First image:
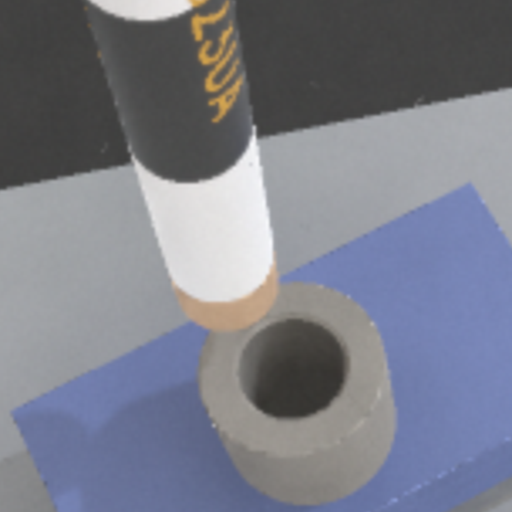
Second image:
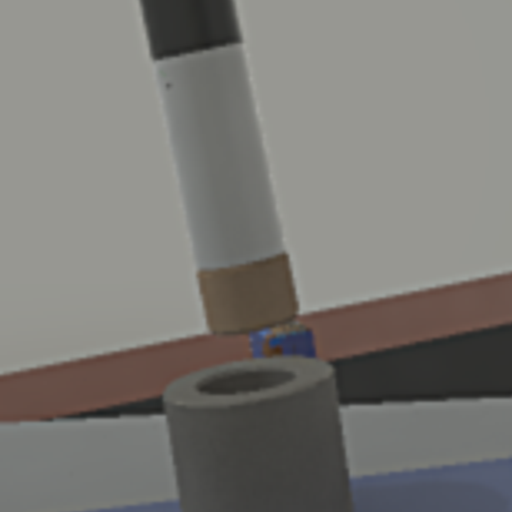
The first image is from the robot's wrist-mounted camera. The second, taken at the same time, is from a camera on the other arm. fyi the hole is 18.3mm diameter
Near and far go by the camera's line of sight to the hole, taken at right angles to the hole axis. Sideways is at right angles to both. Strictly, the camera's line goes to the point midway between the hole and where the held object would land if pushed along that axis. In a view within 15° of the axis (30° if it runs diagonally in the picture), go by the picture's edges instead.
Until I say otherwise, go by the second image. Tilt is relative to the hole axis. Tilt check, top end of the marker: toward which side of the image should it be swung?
Right

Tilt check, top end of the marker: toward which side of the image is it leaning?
Left

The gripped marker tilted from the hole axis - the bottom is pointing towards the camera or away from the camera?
towards

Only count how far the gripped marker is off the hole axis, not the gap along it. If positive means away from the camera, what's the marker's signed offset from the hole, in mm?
-12.5 mm
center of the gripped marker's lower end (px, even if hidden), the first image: (227, 287)
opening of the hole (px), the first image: (291, 366)
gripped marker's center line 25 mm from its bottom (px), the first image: (210, 213)
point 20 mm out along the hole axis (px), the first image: (274, 317)
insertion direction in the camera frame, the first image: [0.01, 0.38, 0.93]
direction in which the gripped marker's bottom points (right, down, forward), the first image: [-0.06, 0.38, 0.92]
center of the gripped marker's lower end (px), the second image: (255, 325)
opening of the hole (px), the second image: (247, 379)
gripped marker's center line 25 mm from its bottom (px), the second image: (225, 185)
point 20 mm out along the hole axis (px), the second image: (231, 272)
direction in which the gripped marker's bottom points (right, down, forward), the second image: [0.21, 0.98, 0.04]
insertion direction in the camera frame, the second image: [0.15, 0.99, 0.08]
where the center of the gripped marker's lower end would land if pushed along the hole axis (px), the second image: (265, 393)
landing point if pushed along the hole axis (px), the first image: (240, 318)
